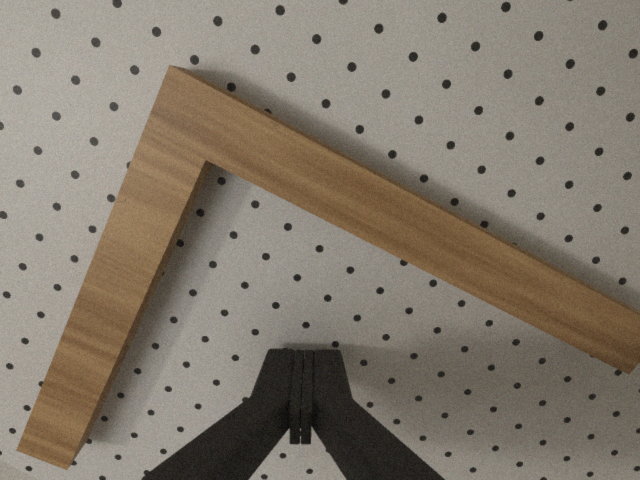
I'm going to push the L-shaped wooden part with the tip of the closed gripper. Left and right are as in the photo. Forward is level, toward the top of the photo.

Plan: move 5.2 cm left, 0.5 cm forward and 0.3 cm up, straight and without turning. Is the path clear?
No.

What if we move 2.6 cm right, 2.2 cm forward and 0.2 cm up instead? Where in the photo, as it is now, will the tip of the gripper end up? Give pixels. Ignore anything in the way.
[401, 296]

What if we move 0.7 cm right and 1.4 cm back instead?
[329, 406]

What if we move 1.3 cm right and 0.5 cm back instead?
[351, 378]
